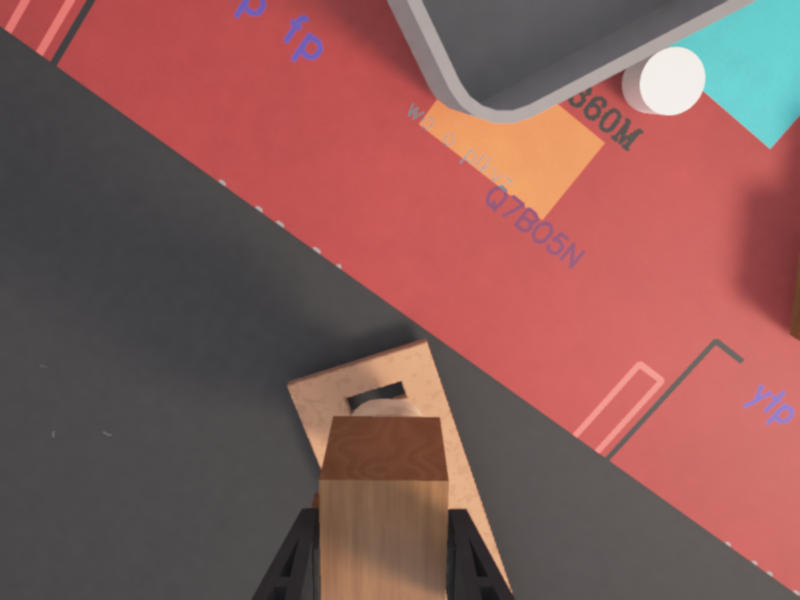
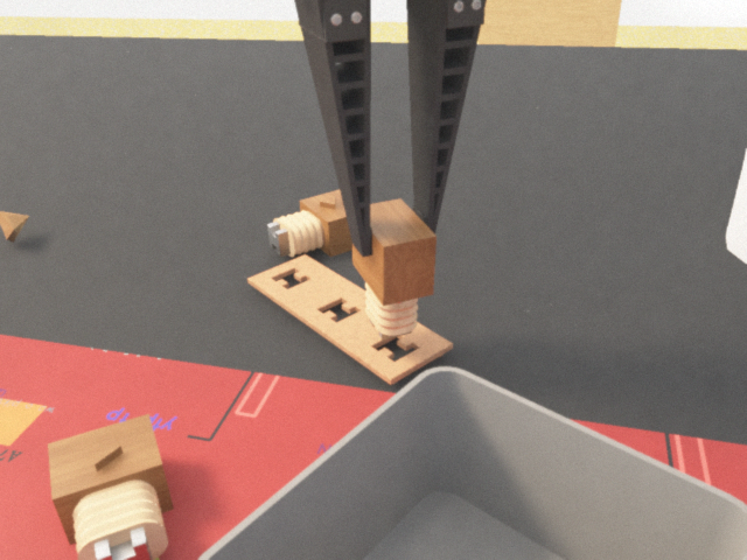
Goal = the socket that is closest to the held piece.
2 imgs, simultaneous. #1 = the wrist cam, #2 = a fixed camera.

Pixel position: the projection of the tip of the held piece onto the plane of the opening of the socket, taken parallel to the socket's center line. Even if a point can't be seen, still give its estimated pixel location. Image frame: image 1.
(387, 422)
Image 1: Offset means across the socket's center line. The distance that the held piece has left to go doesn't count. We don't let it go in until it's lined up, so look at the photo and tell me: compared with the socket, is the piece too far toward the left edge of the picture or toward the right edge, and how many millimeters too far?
Toward the right edge, 1.7 mm
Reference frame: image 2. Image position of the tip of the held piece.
(390, 327)
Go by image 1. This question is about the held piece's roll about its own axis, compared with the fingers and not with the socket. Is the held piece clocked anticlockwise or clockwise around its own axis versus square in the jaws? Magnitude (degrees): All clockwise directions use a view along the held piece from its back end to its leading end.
0 deg
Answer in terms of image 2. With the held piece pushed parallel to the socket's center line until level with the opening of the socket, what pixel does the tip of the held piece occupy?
(391, 344)
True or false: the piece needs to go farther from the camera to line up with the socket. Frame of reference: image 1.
False
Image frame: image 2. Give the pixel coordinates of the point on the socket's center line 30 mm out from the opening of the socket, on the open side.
(395, 300)
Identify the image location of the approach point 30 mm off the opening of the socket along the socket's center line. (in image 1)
(381, 463)
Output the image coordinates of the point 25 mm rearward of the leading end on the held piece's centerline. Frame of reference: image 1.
(386, 479)
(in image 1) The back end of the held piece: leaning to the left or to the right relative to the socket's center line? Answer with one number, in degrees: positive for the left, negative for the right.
1
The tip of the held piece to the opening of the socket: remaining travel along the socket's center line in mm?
11.5 mm
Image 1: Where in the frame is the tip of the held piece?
(387, 439)
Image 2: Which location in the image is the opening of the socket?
(395, 346)
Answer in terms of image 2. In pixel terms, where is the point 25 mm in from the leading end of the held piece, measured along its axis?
(391, 289)
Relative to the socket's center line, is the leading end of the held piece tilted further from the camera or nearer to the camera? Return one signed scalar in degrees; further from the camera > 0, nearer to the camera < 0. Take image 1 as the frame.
2
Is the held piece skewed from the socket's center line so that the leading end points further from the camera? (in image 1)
yes
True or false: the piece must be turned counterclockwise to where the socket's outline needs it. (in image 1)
True
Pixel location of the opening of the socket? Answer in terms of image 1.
(382, 415)
